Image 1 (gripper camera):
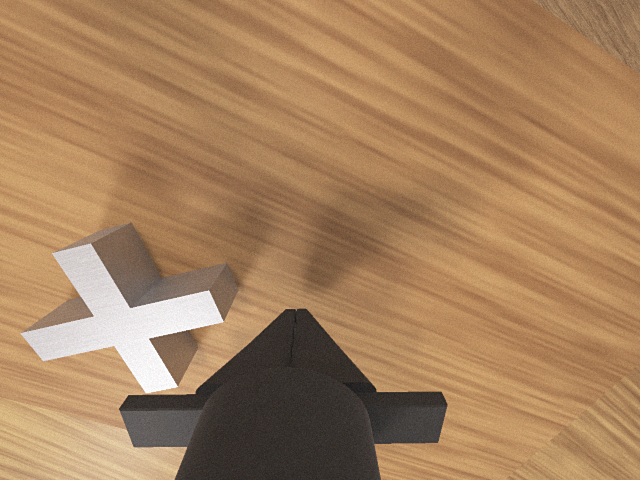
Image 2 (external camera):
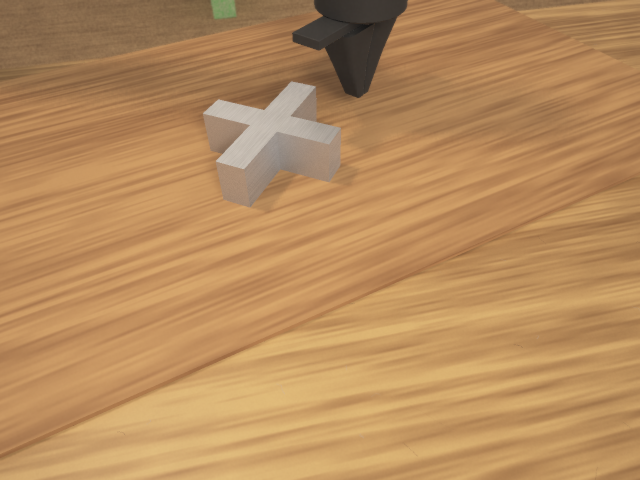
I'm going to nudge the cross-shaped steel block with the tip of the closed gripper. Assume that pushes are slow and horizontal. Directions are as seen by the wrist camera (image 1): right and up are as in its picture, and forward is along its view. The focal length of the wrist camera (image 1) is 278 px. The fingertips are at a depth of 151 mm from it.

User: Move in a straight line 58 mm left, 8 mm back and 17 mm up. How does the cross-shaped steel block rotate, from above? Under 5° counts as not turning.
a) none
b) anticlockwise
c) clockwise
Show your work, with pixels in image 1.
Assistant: The push goes from (296, 317) to (182, 288).
In image 1, it goes mostly left.
The center of mass is at (139, 309).
The push's line passes above the center of mass.
Pushing left, above the center of mass, turns it counterclockwise.
Answer: b

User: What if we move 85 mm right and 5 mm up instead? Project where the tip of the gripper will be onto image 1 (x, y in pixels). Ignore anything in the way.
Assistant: (453, 307)

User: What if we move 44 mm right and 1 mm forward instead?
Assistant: (377, 317)
